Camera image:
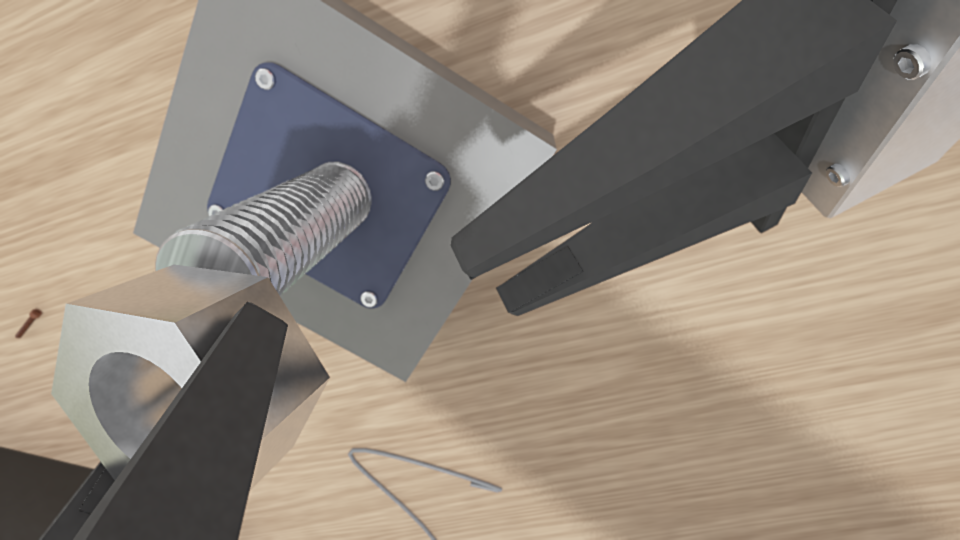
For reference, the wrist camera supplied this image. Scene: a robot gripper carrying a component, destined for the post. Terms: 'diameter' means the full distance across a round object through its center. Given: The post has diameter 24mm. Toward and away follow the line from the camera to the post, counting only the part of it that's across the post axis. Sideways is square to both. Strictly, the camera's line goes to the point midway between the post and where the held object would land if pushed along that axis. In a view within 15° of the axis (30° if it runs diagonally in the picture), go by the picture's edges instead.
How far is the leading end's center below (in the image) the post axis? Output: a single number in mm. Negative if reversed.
15.5

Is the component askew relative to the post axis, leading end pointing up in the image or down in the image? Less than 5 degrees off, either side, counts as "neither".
Down

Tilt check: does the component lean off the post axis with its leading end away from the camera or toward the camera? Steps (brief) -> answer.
Leading end at [236, 358]
20 mm back along its center line: [148, 416]
If it were straight, that would be at [168, 424]
The difference has a component of 9.8 px away from the camera
At about 4.29 px/mm, that's 9.8 / 4.29 = 2.3 mm
Its back end leans asin(2.3 / 20) = 7° that way, so its leading end points toward the camera
Final answer: Toward

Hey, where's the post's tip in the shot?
[206, 283]

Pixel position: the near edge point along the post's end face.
[238, 255]

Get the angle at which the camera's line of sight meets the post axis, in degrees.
43 degrees

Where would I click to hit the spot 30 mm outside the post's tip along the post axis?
[81, 365]

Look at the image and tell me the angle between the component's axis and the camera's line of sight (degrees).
52 degrees

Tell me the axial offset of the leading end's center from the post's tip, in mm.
6.2 mm

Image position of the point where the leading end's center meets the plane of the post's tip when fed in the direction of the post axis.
[253, 342]
